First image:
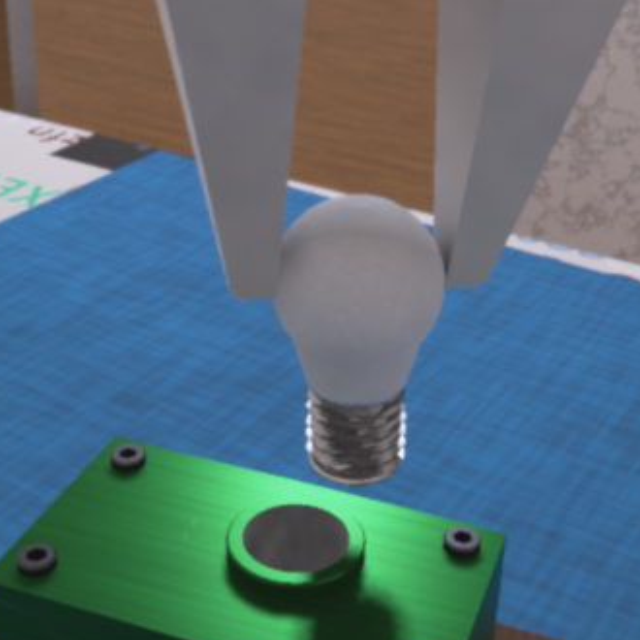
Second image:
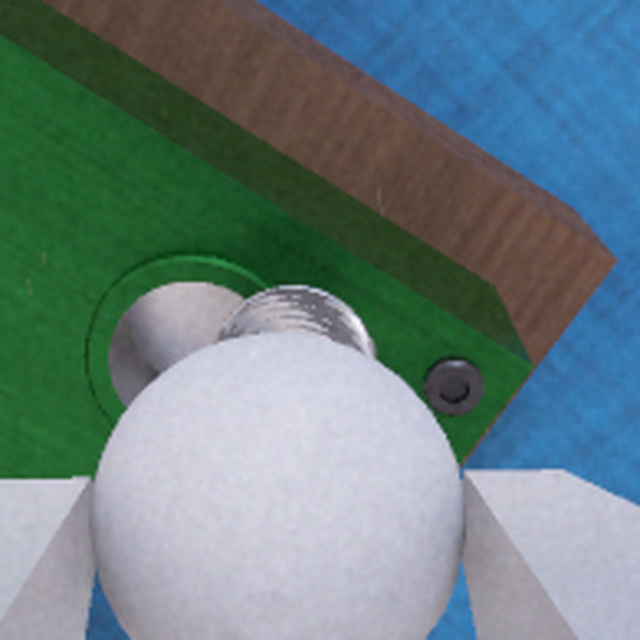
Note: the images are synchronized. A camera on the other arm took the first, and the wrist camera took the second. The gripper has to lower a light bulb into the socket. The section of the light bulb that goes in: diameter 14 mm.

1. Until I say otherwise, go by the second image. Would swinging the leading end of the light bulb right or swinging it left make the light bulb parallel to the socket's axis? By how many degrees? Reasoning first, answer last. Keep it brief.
Leading end at [293, 361]
30 mm back along its center line: [277, 526]
If it were straight, that would be at [293, 527]
The difference has a component of 16.1 px left
At about 16.08 px/mm, that's 16.1 / 16.08 = 1.0 mm
Its back end leans asin(1.0 / 30) = 2° that way, so its leading end points right
Final answer: left, 2 deg
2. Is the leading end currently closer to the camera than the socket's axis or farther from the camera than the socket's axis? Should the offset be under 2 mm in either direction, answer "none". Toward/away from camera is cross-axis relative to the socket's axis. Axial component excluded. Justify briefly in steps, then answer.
The second image: leading end at [293, 361], socket at [193, 363]
The first image: leading end at [355, 459], socket at [296, 536]
Let g be the gap along the axis, d the offset away from the second image's camera, and s the offset to the right in the second image
s ≈ 8.7 mm
In the second image it looks -1.9 mm out along the axis: 0.35 g + 0.93 d - 0.1 s = -1.9
In the first image it looks 11.0 mm out along the axis: 0.78 g - 0.62 d + 0.06 s = 11.0
Solving: g = 9.7 mm, d = -4.7 mm
Final answer: closer
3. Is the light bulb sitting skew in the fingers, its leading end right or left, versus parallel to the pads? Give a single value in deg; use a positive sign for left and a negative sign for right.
-3
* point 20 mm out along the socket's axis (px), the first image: [299, 419]
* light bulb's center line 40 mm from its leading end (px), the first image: [358, 206]
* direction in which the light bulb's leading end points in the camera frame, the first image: [-0.01, 0.91, 0.42]
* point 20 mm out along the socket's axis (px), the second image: [174, 452]
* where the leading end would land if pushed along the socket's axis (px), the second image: [293, 324]
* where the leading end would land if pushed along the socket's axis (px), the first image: [352, 513]
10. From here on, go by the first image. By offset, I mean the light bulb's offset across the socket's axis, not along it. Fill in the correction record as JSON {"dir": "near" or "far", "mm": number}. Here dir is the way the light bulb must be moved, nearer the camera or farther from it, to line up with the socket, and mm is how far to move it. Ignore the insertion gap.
{"dir": "near", "mm": 5.8}
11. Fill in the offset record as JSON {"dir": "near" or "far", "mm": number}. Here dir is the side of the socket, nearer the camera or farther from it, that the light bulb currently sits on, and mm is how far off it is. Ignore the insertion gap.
{"dir": "far", "mm": 5.8}
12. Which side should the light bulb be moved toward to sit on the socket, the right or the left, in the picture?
left
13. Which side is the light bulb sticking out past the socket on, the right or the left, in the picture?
right
